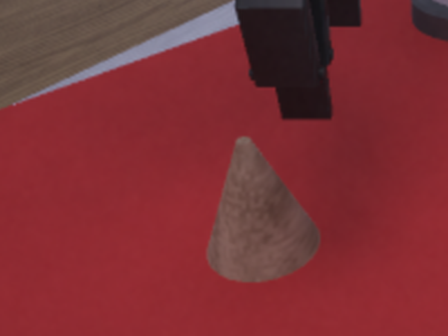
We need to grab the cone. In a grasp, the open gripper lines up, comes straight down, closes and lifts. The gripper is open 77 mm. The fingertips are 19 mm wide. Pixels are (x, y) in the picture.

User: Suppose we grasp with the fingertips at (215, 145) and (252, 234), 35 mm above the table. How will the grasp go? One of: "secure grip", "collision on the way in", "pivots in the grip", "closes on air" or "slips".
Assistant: secure grip
